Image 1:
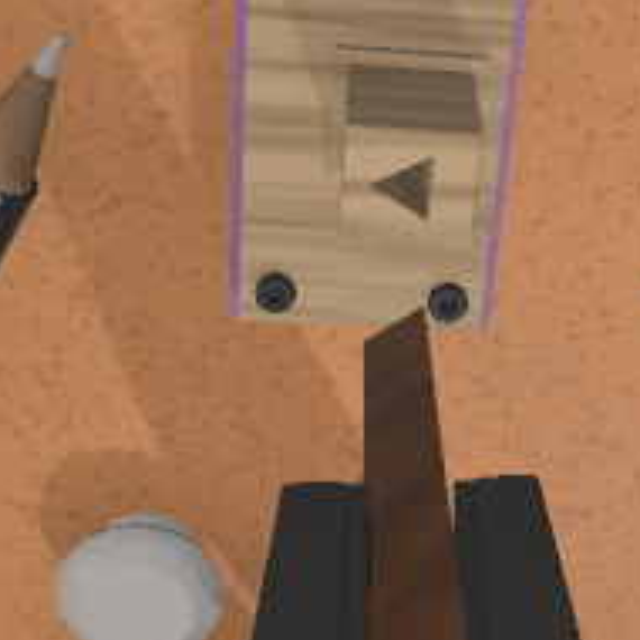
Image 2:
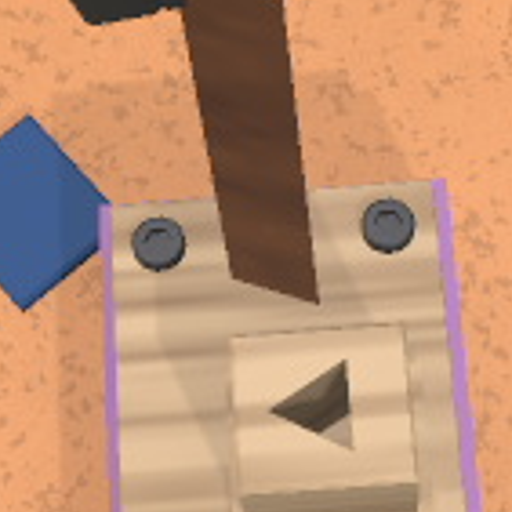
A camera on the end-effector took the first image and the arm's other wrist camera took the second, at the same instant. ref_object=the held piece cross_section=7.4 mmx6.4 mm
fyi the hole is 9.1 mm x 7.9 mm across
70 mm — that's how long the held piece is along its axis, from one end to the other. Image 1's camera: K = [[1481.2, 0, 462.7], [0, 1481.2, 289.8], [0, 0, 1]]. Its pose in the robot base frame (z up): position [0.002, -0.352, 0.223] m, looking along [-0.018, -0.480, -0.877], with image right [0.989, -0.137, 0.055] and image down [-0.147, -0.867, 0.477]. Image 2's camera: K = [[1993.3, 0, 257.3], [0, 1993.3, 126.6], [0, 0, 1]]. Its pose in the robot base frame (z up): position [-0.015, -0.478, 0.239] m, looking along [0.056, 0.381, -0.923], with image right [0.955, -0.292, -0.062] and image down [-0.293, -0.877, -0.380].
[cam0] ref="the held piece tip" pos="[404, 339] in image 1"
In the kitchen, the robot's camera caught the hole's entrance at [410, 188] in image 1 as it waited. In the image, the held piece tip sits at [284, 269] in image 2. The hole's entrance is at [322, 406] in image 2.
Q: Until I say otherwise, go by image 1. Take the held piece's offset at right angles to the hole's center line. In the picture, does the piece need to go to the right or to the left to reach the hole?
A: It needs to go to the right.
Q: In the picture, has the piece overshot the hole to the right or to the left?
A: It has overshot to the left.
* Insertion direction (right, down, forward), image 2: [0.06, 0.38, 0.92]
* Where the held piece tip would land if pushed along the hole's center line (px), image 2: [305, 398]
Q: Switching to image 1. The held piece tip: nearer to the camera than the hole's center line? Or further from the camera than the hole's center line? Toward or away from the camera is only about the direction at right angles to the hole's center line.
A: Nearer
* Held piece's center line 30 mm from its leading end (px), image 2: [252, 44]
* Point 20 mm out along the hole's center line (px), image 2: [315, 349]
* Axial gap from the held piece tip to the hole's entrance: 40 mm
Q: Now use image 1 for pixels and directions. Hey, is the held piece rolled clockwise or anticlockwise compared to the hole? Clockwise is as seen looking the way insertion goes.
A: Anticlockwise
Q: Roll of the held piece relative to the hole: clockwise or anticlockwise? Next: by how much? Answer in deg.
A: Anticlockwise, 6°
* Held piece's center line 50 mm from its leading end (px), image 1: [422, 567]
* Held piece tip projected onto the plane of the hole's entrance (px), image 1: [398, 180]
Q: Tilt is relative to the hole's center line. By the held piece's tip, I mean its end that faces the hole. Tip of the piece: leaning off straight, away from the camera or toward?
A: Away
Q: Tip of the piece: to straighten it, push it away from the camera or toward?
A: Toward
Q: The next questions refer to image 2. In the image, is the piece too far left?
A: Yes
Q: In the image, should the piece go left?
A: No
